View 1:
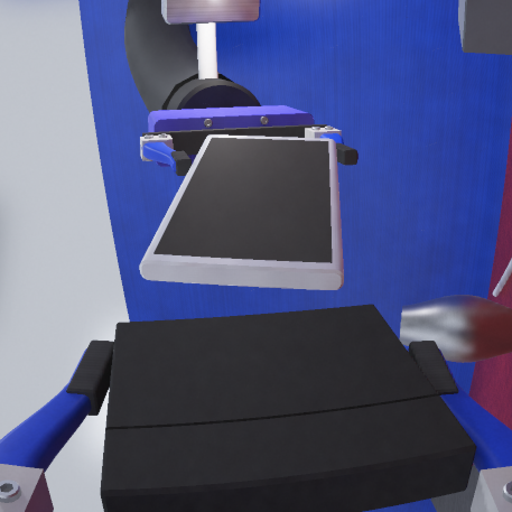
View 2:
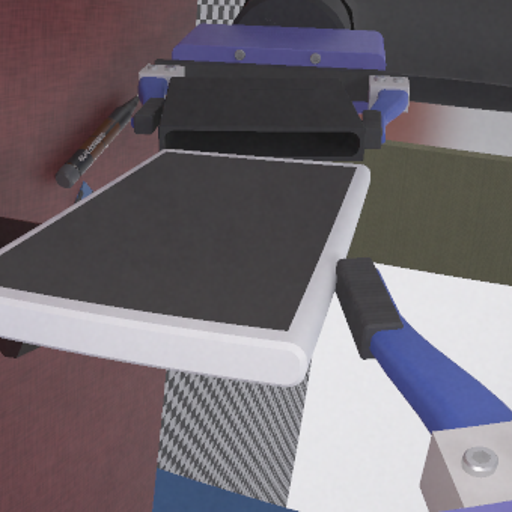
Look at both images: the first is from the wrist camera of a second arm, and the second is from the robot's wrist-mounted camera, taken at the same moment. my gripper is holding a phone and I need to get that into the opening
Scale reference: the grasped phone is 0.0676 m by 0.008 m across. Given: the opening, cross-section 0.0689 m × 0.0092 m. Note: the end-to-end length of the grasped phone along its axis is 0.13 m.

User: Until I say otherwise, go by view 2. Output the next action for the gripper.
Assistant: Tilt the phone's tail end 12.9 degrees to the right and 9.9 degrees further from the camera, pivoting on its tip. Shift the phone 1.1 mm to the right and 3.4 mm further from the camera. Then guide it straight in.
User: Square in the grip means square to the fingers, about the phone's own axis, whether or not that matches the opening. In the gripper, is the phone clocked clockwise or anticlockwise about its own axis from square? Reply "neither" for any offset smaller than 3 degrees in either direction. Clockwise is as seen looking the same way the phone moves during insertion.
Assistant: neither
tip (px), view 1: (239, 277)
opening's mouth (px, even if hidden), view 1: (248, 334)
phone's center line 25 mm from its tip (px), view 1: (248, 240)
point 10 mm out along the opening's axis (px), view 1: (243, 318)
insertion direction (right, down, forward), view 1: [0.16, 0.25, -0.95]
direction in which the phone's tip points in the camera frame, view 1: [-0.08, 0.38, -0.92]
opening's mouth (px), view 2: (262, 144)
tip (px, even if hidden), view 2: (262, 168)
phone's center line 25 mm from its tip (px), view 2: (244, 188)
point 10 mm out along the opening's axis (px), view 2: (263, 153)
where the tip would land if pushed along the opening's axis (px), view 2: (258, 135)
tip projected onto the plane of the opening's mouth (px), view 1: (254, 324)
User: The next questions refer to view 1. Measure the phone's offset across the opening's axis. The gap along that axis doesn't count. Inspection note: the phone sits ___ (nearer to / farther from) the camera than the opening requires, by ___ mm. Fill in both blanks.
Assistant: Nearer to, 2.7 mm
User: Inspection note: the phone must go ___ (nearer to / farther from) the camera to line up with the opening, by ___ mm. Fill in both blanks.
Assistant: Farther from, 2.7 mm
